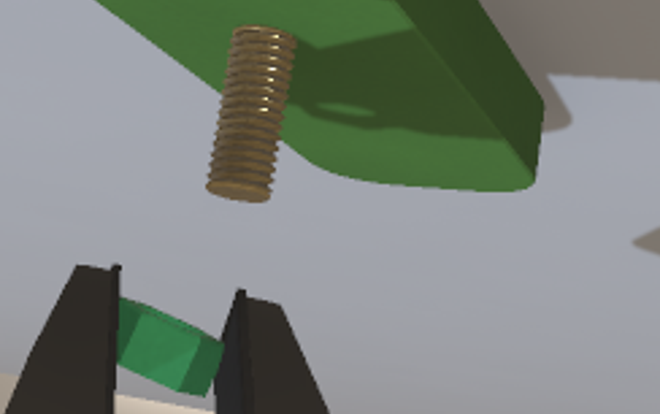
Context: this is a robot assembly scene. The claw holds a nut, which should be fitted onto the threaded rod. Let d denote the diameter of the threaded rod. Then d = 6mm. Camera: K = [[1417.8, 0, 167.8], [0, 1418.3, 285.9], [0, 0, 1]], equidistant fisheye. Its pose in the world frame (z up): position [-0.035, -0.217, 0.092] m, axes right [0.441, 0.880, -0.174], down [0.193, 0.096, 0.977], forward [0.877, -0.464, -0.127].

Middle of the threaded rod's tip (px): (237, 194)
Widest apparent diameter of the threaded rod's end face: 66 px
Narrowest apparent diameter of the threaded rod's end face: 13 px
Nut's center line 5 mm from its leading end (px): (148, 371)
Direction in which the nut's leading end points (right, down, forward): [0.41, -0.91, -0.05]
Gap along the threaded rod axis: 11.3 mm
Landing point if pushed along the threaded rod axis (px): (194, 196)
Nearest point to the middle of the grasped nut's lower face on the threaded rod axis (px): (215, 322)
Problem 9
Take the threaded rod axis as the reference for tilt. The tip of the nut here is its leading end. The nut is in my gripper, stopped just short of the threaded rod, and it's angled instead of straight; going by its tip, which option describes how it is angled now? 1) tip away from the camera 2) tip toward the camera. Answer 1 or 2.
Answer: 2
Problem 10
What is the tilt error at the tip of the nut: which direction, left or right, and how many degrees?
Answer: Right, 15°
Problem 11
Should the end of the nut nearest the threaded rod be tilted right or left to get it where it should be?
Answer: left
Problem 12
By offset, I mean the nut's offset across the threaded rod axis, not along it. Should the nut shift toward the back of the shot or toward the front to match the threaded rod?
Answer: Toward the front
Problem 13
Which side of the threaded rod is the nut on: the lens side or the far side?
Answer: the far side
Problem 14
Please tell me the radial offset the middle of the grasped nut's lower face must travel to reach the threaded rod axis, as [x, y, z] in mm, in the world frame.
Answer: [-1.9, 5.2, 0.0]
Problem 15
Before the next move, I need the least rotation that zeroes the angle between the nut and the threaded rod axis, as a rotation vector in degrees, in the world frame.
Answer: [-18, -2, 0]
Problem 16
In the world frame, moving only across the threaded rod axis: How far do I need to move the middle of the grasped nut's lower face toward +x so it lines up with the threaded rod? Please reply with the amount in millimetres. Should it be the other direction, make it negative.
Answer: -1.9
